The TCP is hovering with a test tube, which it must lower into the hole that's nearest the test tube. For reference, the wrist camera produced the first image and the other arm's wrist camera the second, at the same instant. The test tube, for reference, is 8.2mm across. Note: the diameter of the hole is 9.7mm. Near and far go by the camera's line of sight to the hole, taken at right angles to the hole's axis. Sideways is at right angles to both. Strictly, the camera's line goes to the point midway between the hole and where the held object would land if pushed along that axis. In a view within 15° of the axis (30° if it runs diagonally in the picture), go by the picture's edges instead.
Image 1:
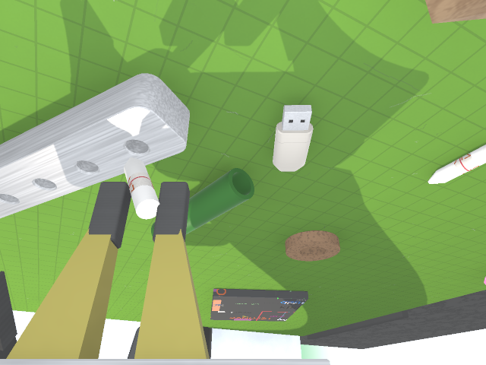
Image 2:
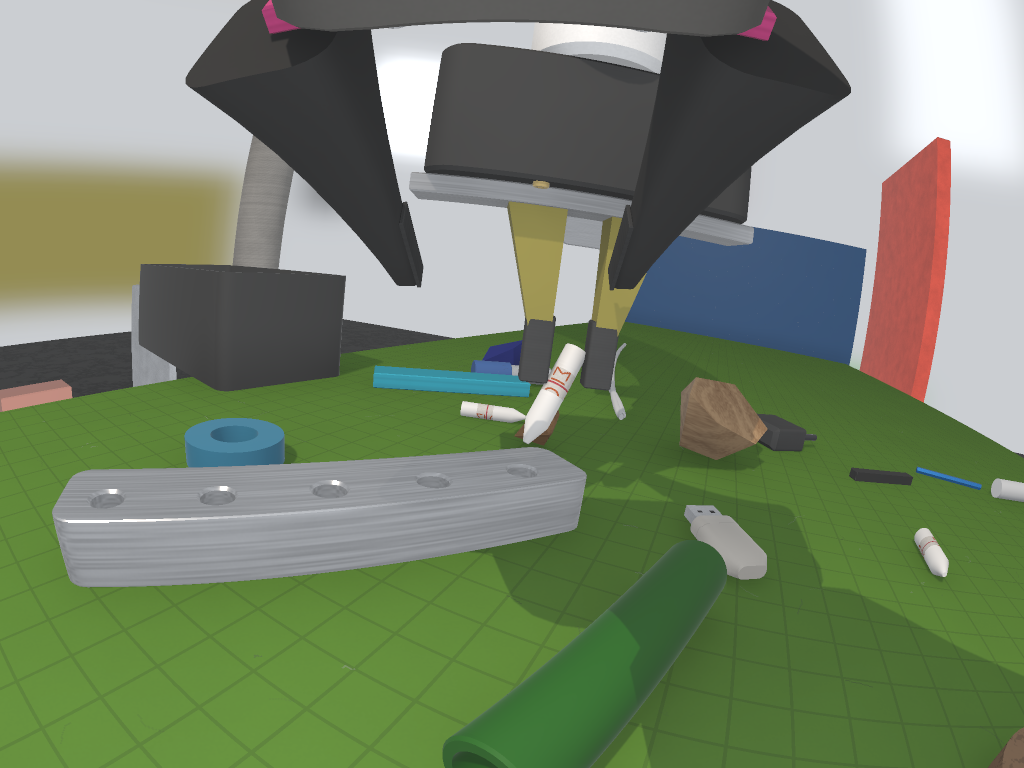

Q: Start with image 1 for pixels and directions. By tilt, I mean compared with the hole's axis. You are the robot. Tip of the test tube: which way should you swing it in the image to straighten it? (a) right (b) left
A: a

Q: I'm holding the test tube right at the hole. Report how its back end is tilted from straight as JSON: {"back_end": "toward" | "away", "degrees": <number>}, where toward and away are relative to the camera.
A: {"back_end": "toward", "degrees": 29.4}

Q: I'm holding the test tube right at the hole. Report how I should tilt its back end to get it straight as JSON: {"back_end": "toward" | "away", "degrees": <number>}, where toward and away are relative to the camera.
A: {"back_end": "away", "degrees": 29.4}

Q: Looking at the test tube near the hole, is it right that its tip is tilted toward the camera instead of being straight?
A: No

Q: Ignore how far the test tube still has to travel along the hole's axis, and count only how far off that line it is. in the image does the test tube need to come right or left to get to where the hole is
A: right

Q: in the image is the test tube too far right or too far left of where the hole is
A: too far left

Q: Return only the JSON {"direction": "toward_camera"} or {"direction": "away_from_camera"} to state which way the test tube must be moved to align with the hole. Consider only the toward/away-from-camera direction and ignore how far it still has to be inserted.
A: {"direction": "away_from_camera"}

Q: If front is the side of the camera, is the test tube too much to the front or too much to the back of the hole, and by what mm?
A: Too much to the front, 3 mm.

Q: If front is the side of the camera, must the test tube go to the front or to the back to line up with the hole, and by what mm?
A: To the back, 3 mm.
